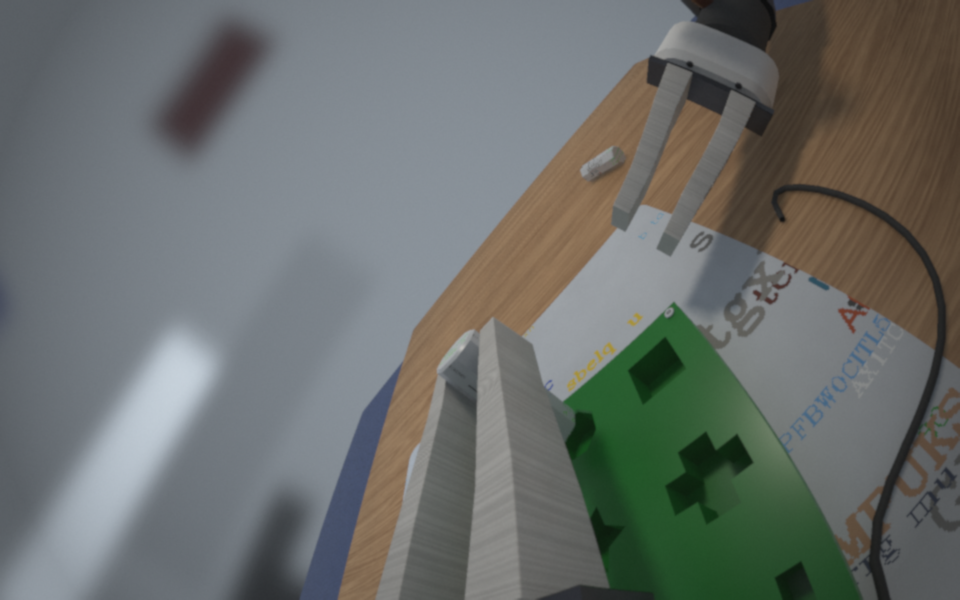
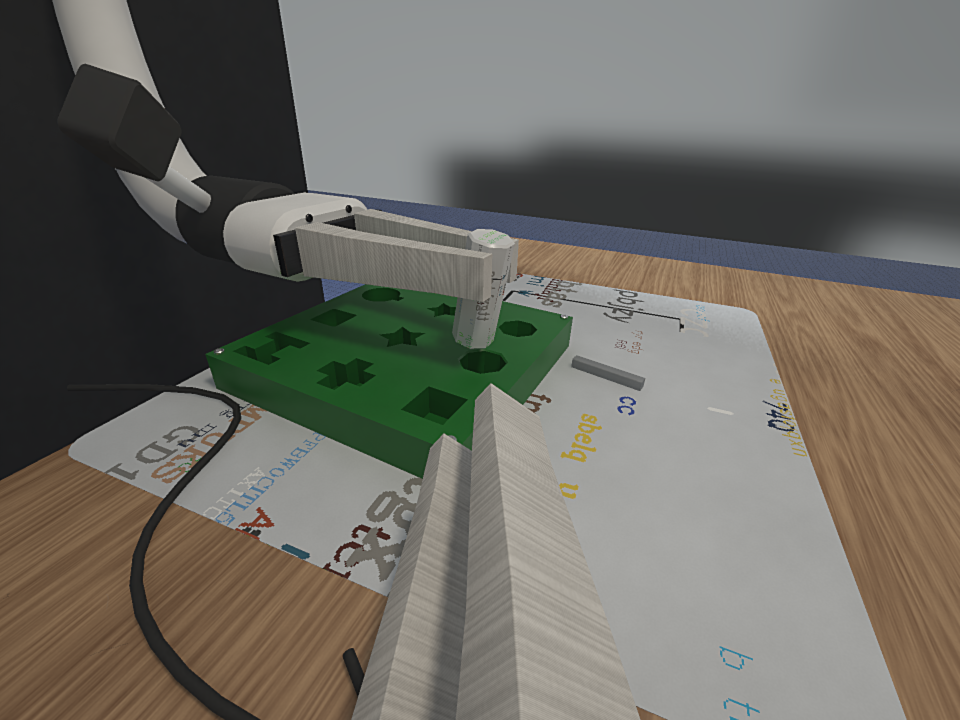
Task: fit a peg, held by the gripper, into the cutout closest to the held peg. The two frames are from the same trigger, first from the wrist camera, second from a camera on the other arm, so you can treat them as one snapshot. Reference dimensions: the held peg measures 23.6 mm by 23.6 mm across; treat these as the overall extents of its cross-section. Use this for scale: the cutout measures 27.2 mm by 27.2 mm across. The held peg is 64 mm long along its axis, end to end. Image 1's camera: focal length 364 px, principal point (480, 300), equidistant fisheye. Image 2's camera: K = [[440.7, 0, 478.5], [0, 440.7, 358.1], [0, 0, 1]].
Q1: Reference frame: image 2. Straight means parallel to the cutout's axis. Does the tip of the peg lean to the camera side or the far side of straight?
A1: It leans to the far side, by 6°.

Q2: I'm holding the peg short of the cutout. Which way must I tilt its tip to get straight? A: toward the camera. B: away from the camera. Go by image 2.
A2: A

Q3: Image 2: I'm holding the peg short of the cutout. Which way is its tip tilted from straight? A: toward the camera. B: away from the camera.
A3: B

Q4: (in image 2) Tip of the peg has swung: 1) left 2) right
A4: 1

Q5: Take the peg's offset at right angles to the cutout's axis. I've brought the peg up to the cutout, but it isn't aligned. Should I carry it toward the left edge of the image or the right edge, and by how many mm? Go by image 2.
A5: The right edge, 6.8 mm

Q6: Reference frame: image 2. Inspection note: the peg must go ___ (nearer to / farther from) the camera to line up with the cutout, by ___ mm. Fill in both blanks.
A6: Nearer to, 1.4 mm

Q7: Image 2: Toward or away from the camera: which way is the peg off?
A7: Away from the camera

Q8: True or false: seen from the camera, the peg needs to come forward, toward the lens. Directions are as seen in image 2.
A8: True
